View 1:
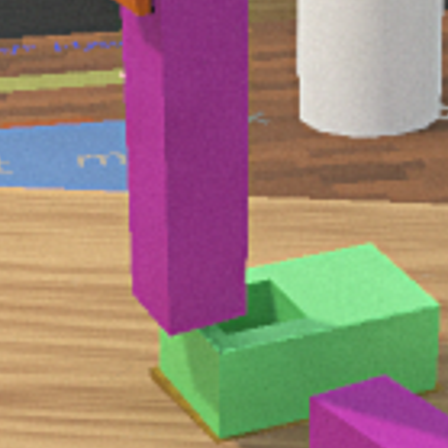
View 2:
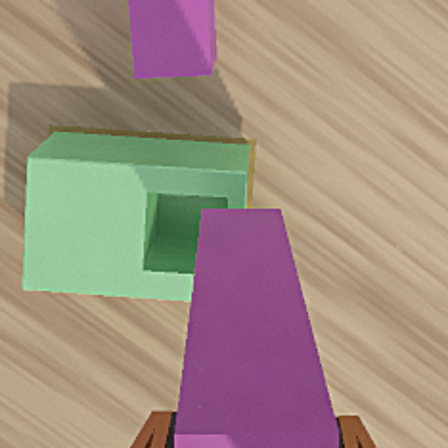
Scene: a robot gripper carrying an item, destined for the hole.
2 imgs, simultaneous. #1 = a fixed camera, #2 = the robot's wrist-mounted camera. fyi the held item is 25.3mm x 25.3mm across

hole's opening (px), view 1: x=248, y=306
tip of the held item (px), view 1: x=189, y=303
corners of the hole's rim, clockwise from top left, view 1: x=189, y=295, x=269, y=279, x=307, y=317, x=225, y=334
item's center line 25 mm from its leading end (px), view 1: x=187, y=231
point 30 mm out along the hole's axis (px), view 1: x=248, y=214
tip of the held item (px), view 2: x=240, y=247
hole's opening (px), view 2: x=185, y=234
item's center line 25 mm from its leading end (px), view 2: x=242, y=281
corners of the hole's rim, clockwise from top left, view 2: x=146, y=192, x=228, y=197, x=223, y=276, x=142, y=270
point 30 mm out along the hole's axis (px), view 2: x=172, y=282
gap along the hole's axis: 4.3 mm
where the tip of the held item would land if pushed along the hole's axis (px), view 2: x=241, y=241
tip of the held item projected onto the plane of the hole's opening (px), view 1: x=189, y=316

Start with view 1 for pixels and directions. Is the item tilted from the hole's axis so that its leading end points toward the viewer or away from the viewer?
away

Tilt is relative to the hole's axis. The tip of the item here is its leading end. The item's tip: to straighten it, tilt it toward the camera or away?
Toward, by 6°.

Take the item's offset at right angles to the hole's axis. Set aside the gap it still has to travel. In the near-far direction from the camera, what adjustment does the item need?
Move it farther from the camera.

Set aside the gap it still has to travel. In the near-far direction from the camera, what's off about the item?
It's too near the camera.

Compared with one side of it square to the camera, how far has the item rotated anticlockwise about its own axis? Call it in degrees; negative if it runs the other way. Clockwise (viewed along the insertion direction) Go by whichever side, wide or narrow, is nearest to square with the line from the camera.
26

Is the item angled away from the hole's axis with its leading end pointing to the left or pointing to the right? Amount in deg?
0 deg
